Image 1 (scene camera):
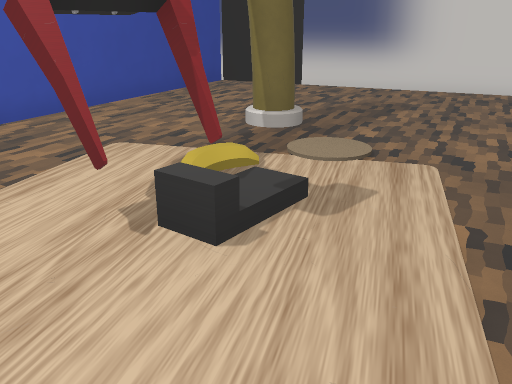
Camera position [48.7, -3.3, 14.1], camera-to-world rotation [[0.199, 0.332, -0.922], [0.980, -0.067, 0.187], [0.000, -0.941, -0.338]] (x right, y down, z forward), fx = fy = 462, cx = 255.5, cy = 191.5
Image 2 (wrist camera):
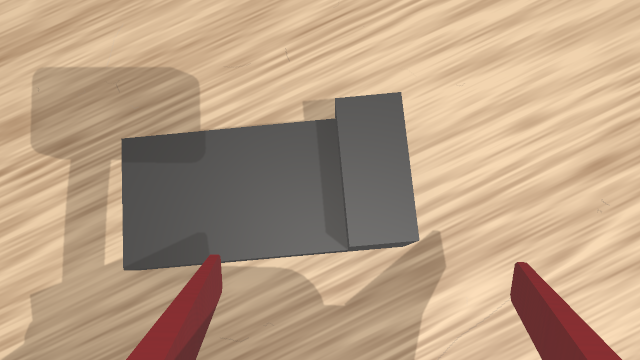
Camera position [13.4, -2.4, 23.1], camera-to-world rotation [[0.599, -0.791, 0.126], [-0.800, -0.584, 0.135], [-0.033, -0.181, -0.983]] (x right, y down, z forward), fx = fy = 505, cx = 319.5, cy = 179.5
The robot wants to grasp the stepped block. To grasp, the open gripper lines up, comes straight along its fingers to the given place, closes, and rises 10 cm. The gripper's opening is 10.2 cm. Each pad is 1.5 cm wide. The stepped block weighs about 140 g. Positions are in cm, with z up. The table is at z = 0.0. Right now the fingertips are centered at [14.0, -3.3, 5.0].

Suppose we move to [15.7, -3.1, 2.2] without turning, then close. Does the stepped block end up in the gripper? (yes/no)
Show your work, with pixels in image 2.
Open fingertips: [260, 234] and [509, 240]
Their height above the table: 2.2 cm
Way in: clear.
The fingers overlap it by 2.1 cm from their tips.
Width at the pads: 2.6 cm
Once gripped, the pads press on it head-on.
Weight: about 140 g
Center of mass: [288, 188]
The pads can hold that.
Answer: yes
